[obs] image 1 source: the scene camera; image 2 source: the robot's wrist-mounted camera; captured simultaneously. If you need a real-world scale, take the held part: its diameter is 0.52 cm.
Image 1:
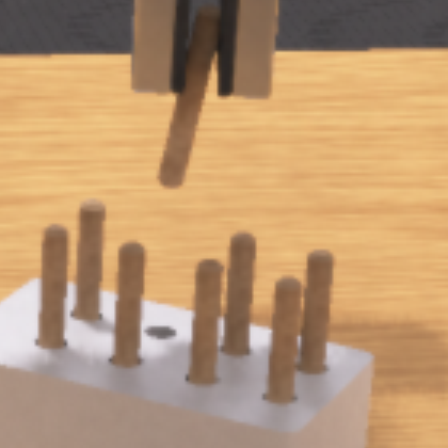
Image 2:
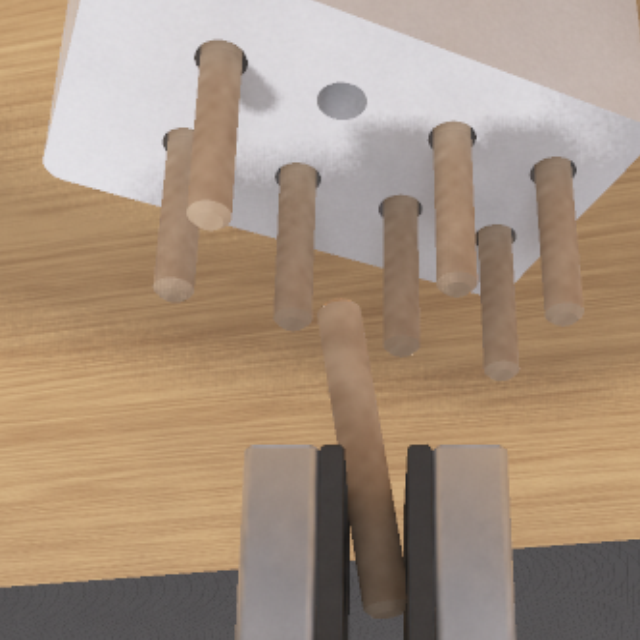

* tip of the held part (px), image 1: [169, 184]
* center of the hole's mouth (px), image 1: [160, 332]
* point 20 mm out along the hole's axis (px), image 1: [166, 239]
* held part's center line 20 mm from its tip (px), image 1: [191, 92]
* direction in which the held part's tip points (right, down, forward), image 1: [-0.22, 0.86, 0.47]
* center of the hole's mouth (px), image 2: [342, 101]
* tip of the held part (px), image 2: [337, 305]
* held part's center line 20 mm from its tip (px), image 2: [363, 461]
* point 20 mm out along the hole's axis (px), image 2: [339, 227]
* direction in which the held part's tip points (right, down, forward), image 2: [-0.16, -0.93, 0.33]
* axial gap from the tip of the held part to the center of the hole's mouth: 31.4 mm
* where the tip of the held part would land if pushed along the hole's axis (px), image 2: [341, 100]
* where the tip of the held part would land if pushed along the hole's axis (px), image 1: [160, 331]
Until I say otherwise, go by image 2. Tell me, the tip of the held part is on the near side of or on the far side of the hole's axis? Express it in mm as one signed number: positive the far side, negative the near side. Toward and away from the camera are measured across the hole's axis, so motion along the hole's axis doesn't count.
-0.1
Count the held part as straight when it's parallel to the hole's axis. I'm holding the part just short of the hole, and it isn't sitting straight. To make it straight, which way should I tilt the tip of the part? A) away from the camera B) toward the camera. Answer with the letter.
A
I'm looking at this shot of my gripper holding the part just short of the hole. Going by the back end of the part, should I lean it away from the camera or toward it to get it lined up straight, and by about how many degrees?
Toward the camera, 3.3°
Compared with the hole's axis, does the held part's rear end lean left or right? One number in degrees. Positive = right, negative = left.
+9.2
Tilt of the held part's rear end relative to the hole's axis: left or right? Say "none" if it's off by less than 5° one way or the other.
right
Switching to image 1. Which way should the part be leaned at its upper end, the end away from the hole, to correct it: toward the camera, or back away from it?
Back away from it
